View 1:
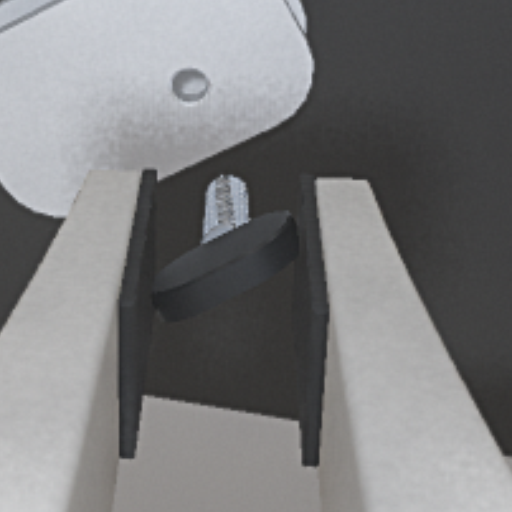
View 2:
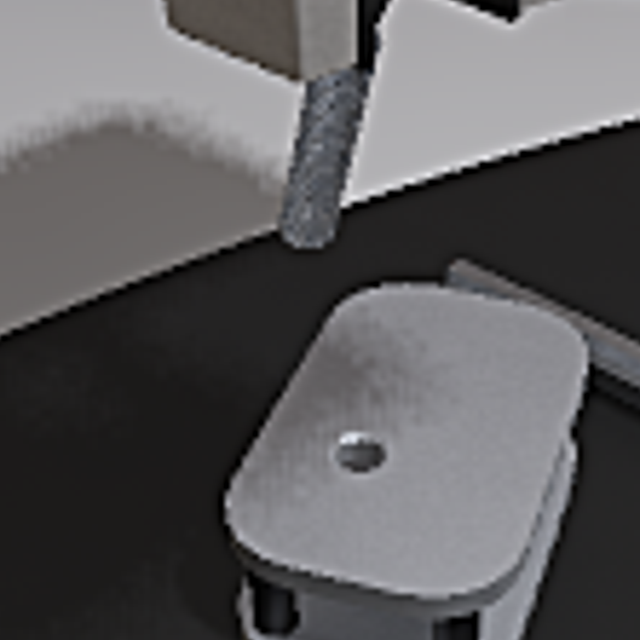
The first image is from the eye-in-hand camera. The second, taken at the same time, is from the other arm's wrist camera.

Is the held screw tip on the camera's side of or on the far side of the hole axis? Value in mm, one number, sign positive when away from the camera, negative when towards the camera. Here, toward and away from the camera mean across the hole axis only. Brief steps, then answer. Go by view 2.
View 2: leading end at [305, 231], hole at [360, 452]
View 1: leading end at [227, 195], hole at [189, 87]
Let g be the gap along the axis, d the offset away from view 2's camera, and s the offset to the right in view 2
s ≈ -4.2 mm
In view 2 it looks 20.1 mm out along the axis: 0.75 g + 0.66 d + 0.01 s = 20.1
In view 1 it looks 5.6 mm across the axis (right is positive): -0.59 d - 0.81 s = 5.6
Solving: g = 30.1 mm, d = -3.7 mm
Final answer: -3.7
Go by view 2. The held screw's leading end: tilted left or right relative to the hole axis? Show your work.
Leading end at [305, 231]
10 mm back along its center line: [324, 148]
If it were straight, that would be at [299, 133]
The difference has a component of 24.1 px right
At about 12.12 px/mm, that's 24.1 / 12.12 = 2.0 mm
Its rear end leans asin(2.0 / 10) = 12° that way, so its leading end points left
Final answer: left
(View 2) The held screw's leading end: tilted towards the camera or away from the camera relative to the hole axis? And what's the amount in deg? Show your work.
If it were straight, the held screw would be seen about 58° from end-on
It's seen about 46° from end-on
Its rear end leans 58 - 46 = 12° towards the camera, so its leading end points away from the camera
Final answer: away, 12°
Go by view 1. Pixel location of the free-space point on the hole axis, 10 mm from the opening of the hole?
[187, 118]
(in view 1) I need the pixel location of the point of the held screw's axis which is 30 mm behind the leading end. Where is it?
[225, 272]
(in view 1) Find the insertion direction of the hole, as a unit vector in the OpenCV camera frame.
[0.02, -0.36, 0.93]
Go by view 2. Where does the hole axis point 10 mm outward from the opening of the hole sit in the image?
[357, 379]
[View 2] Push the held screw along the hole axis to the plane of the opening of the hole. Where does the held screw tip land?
[321, 478]
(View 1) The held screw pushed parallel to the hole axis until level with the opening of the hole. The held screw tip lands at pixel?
[228, 86]
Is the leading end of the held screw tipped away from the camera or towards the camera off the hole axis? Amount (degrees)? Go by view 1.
away, 17°
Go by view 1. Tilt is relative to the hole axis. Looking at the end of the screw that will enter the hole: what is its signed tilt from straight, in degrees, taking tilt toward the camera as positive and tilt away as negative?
-17°
